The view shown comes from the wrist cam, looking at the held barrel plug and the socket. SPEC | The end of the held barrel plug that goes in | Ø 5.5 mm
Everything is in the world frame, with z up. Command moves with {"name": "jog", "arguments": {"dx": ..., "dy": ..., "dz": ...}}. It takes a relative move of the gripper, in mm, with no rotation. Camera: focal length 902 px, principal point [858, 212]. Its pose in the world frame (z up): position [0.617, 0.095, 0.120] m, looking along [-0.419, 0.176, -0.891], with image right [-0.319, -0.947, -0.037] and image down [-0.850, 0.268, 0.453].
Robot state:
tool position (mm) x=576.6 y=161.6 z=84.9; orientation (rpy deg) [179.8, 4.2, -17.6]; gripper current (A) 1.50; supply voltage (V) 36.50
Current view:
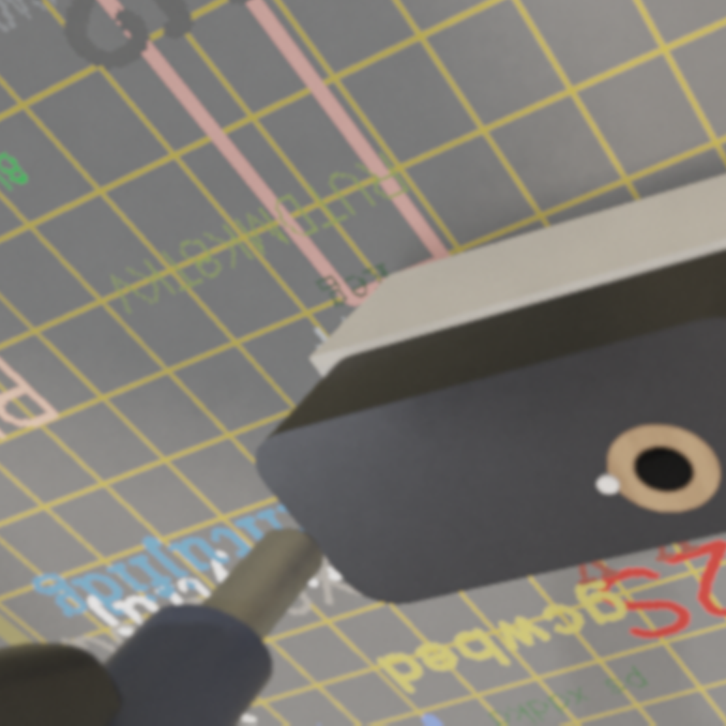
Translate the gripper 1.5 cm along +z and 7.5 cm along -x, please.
{"name": "jog", "arguments": {"dx": -75.0, "dy": 0.0, "dz": 15.0}}
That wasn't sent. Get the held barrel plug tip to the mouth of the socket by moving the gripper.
{"name": "jog", "arguments": {"dx": -9.5, "dy": -27.8, "dz": -10.6}}
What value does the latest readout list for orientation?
[179.8, 4.2, -17.6]
